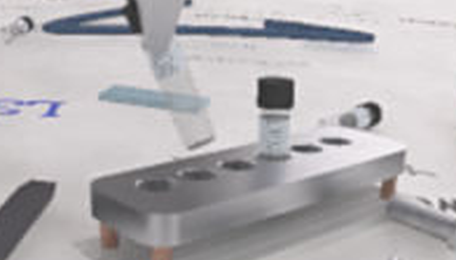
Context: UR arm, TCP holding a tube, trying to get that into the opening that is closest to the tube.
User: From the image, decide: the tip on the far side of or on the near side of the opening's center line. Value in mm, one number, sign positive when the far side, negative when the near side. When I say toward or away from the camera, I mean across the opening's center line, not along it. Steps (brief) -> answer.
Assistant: Tip at [201, 143], opening at [198, 174]
Gap along the axis ≈ 9.5 mm
Pushed straight in, it lands at [200, 179]
Its miss has a component of 4.8 px to the near side
Scale that way ≈ 1.18 px/mm
Offset = 4.8 / 1.18 = 4.1 mm
=> -4.1
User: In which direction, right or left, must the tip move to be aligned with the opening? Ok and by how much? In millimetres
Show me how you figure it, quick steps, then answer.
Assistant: Tip at [201, 143], opening at [198, 174]
Gap along the axis ≈ 9.5 mm
Pushed straight in, it lands at [200, 179]
Its miss has a component of 1.8 px right
Scale that way ≈ 3.83 px/mm
Offset = 1.8 / 3.83 = 0.5 mm
=> Left, 0.5 mm
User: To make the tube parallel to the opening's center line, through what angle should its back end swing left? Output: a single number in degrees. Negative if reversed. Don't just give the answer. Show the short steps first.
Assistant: Tip at [201, 143]
20 mm back along its center line: [171, 71]
If it were straight, that would be at [202, 66]
The difference has a component of 31.2 px left
At about 4.01 px/mm, that's 31.2 / 4.01 = 7.8 mm
Its back end leans asin(7.8 / 20) = 23° that way, so its tip points right
=> -23
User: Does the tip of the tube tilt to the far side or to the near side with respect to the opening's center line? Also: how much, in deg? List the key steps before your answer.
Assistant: If it were straight, the tube would be seen about 75° from end-on
It's seen about 79° from end-on
Its back end leans 79 - 75 = 4° to the far side, so its tip points to the near side
=> Near side, 4°
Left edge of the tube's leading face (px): [186, 149]
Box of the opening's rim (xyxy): [179, 168, 218, 180]
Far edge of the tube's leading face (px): [201, 140]
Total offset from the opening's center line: 4.1 mm
